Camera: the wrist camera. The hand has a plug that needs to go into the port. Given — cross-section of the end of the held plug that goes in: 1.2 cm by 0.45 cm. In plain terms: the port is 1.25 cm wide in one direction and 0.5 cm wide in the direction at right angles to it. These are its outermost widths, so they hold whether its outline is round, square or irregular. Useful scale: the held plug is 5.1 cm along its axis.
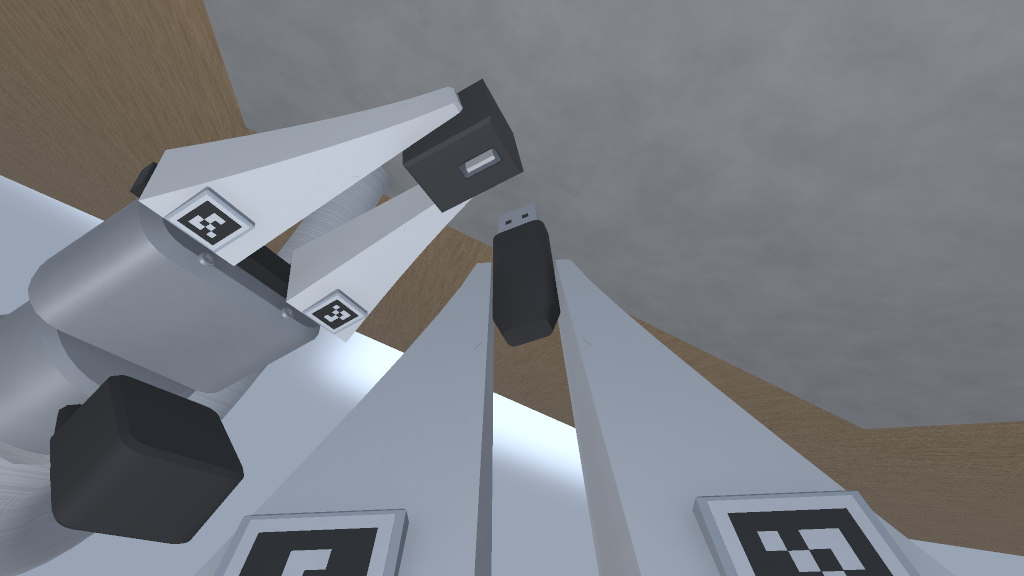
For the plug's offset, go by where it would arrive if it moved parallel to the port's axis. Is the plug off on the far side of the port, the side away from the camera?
Yes
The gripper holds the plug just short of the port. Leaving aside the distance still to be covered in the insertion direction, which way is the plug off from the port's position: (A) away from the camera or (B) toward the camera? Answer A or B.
A
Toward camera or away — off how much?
11.1 mm away from the camera.
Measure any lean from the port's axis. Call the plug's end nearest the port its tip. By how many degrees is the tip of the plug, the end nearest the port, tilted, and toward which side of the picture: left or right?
5° to the right
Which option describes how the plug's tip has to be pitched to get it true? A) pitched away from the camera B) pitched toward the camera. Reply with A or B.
B
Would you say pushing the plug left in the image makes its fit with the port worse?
No
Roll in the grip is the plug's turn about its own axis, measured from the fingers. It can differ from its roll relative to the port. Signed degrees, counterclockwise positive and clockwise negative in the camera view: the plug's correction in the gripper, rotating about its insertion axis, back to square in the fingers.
-22°
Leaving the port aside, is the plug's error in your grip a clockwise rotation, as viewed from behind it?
No
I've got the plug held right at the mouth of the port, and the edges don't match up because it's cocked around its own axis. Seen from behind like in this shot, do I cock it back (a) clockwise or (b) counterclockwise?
b
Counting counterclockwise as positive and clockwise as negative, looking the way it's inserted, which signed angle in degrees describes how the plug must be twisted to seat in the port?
4°
